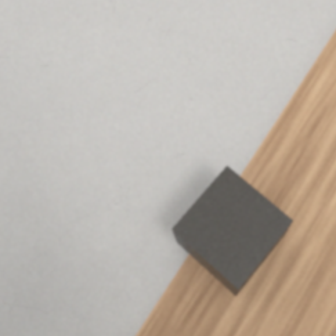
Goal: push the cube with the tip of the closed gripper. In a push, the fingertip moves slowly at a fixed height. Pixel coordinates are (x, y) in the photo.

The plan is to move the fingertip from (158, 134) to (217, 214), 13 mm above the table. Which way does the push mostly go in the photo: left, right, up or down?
down

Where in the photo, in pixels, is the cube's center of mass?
(231, 232)

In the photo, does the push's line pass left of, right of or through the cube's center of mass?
Through it

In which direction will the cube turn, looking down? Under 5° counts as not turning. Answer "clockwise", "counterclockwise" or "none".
none
